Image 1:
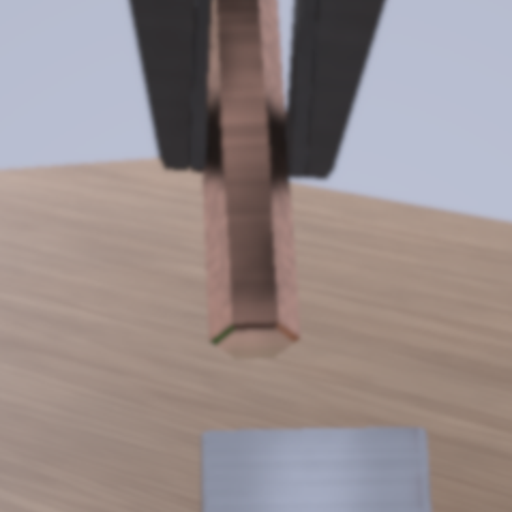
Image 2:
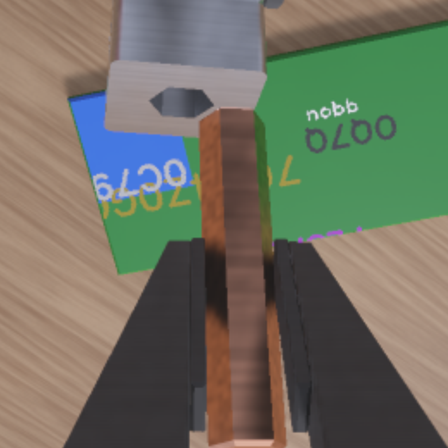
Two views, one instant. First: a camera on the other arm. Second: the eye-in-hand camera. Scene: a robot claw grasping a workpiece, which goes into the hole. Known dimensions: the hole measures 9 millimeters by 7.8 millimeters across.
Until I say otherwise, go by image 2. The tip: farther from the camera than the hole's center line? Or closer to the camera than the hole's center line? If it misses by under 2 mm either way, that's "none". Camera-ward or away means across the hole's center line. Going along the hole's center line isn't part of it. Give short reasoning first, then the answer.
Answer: Image 2: tip at (231, 119), hole at (181, 103)
Image 1: tip at (255, 344), hole at (309, 462)
Let g be the gap along the axis, d the offset away from image 2's camera, and s the offset to the right in image 2
s ≈ 6.4 mm
In image 2 it looks 1.9 mm out along the axis: 0.86 g + 0.5 d - 0.01 s = 1.9
In image 1 it looks 10.7 mm out along the axis: 0.95 g - 0.31 d + 0.06 s = 10.7
Solving: g = 7.8 mm, d = -9.4 mm
Final answer: closer

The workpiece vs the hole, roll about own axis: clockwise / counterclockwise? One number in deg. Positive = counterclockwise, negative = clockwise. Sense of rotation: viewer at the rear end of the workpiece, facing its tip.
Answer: 1

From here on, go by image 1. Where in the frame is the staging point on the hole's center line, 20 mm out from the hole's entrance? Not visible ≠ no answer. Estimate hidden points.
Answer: (303, 274)

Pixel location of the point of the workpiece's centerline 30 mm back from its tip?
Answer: (239, 60)

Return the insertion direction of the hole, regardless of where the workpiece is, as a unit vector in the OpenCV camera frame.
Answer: [0.03, 0.95, -0.30]

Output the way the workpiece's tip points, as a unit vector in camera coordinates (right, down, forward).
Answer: [0.06, 0.95, -0.30]

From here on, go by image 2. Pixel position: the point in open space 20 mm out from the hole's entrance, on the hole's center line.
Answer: (179, 241)

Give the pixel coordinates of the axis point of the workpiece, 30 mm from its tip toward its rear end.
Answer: (243, 365)

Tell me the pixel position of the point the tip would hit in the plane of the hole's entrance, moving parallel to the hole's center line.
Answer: (230, 65)

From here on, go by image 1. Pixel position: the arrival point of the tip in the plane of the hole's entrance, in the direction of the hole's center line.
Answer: (256, 426)

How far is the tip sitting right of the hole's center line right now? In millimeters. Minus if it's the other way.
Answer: -4.7

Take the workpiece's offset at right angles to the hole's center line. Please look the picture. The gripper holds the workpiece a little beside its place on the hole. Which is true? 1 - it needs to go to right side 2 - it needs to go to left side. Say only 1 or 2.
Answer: 1
